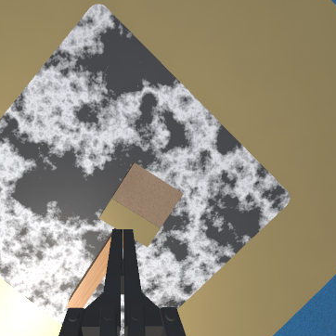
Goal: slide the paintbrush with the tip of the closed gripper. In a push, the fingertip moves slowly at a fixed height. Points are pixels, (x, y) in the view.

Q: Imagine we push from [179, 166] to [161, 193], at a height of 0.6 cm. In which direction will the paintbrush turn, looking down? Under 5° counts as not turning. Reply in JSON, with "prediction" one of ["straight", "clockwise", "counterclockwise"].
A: {"prediction": "straight"}
